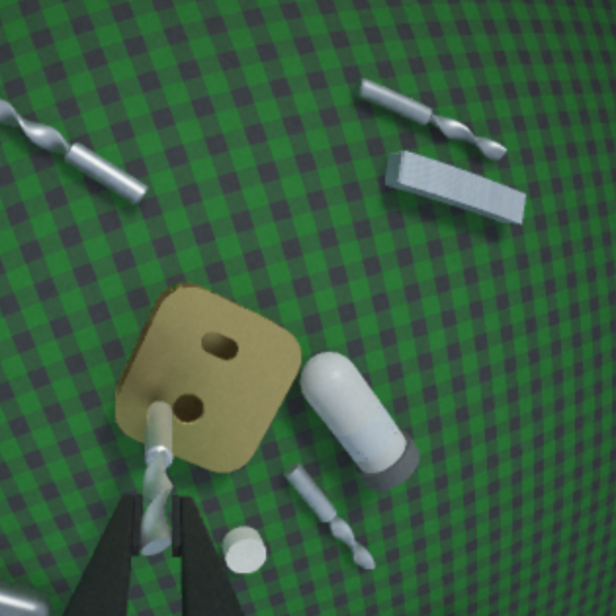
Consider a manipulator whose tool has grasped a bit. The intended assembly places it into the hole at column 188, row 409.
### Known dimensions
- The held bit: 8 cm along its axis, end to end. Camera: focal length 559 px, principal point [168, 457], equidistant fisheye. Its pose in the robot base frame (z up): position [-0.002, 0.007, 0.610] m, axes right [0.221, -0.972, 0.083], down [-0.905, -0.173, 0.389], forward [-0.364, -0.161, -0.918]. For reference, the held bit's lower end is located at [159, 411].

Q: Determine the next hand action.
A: Tilt the bit's back end 7° right and 7° to the near side, pivoting on its leading end. Shift the bit 11.3 mm right and 6.0 mm to the far side. Then slide it straight in.
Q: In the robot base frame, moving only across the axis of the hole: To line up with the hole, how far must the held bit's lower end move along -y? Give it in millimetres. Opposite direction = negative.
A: 12.8
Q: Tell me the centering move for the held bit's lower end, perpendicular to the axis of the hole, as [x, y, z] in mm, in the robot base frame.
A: [0.2, -12.8, 0.0]
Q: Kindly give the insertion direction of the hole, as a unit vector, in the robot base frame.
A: [0.00, 0.00, -1.00]
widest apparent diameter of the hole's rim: 30 px
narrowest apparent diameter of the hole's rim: 28 px
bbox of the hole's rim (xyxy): [173, 394, 203, 423]
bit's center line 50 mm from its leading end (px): [157, 483]
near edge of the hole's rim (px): [184, 395]
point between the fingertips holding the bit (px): [157, 500]
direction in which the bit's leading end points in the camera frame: [0.00, -0.53, 0.85]
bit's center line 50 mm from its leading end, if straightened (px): [170, 461]
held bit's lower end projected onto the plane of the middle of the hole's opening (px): [158, 403]
